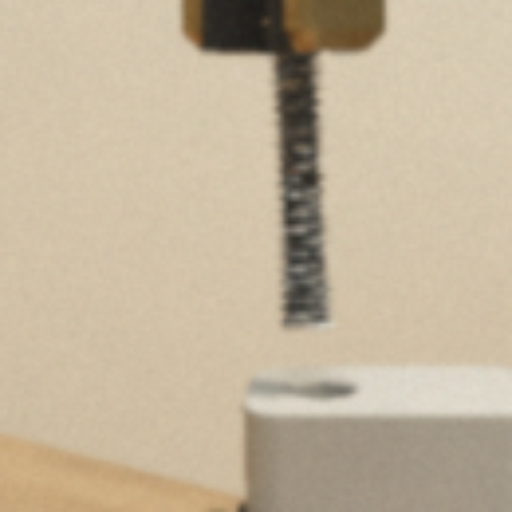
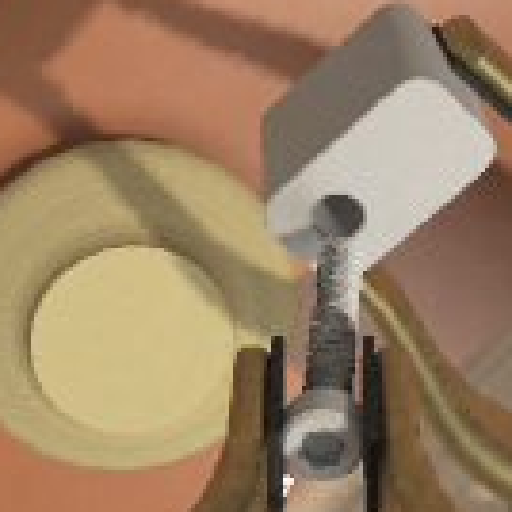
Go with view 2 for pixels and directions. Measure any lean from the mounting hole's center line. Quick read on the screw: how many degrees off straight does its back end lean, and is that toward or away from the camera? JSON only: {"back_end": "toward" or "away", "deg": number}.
{"back_end": "toward", "deg": 5}
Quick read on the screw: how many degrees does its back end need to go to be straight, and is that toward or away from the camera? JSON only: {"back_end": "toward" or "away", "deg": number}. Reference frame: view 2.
{"back_end": "away", "deg": 5}
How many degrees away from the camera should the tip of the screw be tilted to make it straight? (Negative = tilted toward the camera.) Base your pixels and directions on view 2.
-5°
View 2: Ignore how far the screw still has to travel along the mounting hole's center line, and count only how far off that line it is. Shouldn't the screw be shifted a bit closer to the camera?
Yes
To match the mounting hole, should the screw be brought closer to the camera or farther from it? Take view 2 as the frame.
Closer
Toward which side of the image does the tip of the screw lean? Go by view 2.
Right
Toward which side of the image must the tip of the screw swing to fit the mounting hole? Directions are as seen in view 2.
Left
